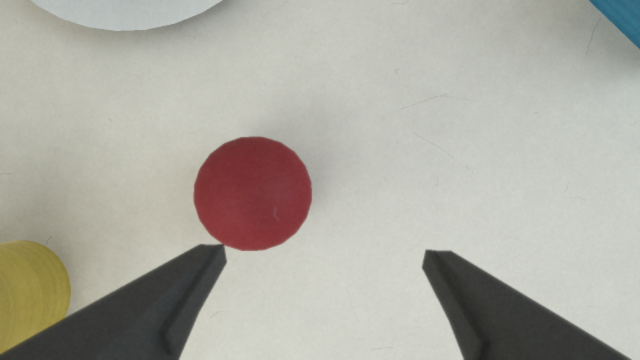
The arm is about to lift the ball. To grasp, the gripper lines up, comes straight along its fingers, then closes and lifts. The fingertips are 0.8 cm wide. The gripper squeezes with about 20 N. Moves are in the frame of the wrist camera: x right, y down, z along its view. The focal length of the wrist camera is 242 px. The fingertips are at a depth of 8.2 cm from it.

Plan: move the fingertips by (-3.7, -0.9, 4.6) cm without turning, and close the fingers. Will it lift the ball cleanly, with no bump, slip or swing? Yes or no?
Yes

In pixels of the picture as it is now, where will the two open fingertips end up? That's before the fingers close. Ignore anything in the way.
(191, 210) and (316, 212)

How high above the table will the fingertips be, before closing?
3.3 cm

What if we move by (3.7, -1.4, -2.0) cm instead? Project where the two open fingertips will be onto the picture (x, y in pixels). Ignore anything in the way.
(337, 224) and (602, 230)

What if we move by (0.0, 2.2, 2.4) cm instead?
(247, 286) and (399, 291)

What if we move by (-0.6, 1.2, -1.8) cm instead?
(177, 318) and (428, 326)

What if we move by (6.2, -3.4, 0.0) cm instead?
(407, 153) and (607, 157)

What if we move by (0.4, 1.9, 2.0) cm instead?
(254, 283) and (413, 287)

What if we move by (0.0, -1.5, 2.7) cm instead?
(248, 202) and (397, 205)

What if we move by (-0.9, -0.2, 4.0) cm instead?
(238, 225) and (370, 228)

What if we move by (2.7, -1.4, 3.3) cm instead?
(308, 202) and (449, 205)
